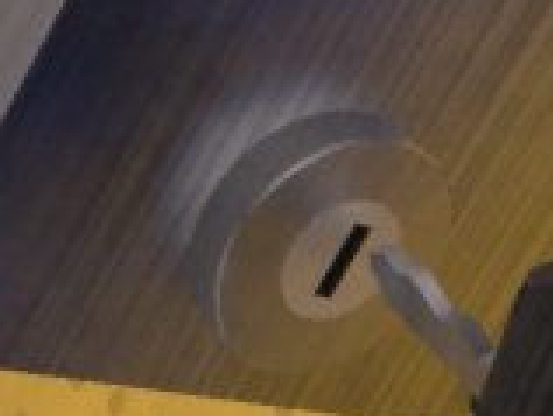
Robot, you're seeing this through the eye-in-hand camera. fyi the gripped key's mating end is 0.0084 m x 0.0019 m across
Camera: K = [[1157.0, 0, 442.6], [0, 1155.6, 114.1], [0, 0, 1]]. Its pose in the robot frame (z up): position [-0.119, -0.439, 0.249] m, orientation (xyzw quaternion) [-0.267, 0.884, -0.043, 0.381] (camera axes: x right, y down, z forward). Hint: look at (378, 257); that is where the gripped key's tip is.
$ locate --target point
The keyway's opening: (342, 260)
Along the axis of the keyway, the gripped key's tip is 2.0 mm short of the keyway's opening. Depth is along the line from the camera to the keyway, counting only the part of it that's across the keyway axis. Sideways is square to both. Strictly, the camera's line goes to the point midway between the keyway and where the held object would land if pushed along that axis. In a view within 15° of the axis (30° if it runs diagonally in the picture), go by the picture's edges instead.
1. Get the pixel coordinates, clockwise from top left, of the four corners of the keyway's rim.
(355, 222), (372, 227), (330, 298), (313, 294)

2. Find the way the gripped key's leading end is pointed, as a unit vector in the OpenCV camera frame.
[-0.58, -0.46, 0.67]

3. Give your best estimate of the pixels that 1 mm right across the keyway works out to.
9.7

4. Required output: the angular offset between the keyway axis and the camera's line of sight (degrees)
47

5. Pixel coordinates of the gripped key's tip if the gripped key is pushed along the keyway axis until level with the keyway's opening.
(368, 247)

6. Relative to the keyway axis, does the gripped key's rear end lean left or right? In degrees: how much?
0 deg

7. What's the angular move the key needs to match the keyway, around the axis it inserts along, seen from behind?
42 degrees clockwise

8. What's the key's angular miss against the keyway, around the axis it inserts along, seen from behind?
42 degrees counterclockwise

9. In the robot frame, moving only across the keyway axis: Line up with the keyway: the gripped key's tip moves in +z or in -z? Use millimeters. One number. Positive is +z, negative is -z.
2

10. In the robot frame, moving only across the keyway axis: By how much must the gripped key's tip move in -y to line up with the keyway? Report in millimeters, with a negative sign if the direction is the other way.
-2

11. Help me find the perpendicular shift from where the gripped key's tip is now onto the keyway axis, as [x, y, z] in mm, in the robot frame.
[0.0, 2.2, 2.2]

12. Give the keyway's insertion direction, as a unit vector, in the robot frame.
[1.00, 0.00, 0.00]

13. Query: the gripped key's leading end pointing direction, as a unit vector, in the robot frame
[1.00, -0.01, 0.03]
